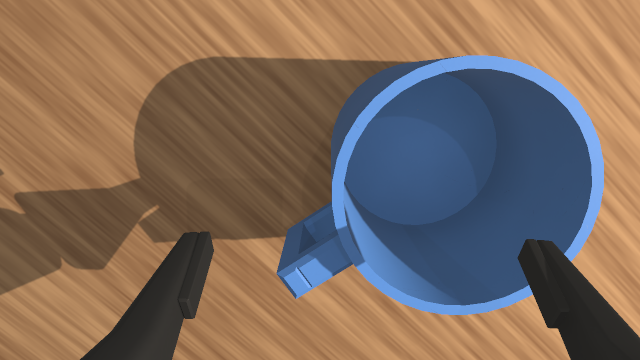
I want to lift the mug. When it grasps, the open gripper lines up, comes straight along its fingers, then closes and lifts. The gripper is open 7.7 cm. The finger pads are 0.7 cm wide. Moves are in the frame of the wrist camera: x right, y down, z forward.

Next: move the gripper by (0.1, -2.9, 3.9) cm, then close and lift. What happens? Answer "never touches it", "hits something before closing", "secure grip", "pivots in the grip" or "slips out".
secure grip

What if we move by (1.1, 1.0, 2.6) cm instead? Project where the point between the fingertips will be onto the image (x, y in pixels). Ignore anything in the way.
(393, 264)

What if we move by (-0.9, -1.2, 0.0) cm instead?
(328, 197)

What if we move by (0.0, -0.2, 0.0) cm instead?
(365, 237)

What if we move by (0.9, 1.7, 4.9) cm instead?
(376, 271)

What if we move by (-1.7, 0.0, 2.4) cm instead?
(301, 232)

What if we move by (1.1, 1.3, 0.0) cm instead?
(409, 295)

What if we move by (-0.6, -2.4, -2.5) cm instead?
(349, 136)
